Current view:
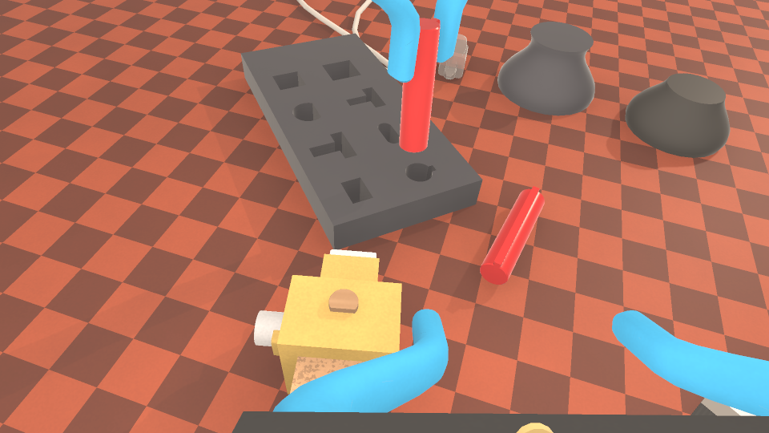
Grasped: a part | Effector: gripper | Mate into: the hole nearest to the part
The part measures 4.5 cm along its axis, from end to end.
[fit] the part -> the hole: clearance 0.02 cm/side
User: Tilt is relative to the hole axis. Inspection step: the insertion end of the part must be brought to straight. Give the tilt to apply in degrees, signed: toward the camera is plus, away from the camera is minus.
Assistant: -5°
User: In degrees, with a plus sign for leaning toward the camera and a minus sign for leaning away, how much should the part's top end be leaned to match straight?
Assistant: +5°
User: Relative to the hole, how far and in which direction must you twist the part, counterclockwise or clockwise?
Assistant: Twist it 19° clockwise.
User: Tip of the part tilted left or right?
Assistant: Right
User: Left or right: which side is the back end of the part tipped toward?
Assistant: Left
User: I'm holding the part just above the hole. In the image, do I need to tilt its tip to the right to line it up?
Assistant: No
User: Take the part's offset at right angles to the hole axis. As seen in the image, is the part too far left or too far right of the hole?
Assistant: Too far left
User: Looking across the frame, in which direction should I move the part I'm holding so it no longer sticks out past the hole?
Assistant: To the right.
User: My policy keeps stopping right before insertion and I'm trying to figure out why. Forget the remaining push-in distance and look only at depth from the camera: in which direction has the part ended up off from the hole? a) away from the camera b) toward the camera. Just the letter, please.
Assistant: b
